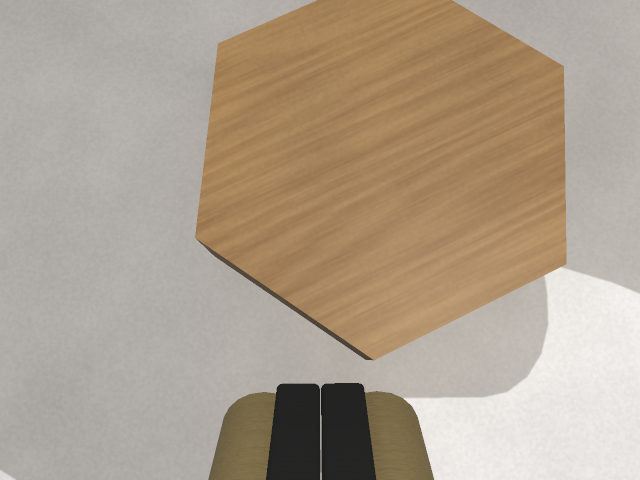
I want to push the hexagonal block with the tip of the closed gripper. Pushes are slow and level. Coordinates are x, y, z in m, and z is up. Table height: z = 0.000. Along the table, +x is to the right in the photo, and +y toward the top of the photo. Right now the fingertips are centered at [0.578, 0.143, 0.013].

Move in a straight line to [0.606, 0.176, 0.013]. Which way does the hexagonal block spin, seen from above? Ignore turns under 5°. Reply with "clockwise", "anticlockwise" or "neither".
anticlockwise

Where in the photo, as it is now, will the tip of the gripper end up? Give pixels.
[481, 253]

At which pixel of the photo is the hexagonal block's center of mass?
[379, 166]

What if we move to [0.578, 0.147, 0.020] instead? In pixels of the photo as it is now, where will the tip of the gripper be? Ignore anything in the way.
[320, 430]
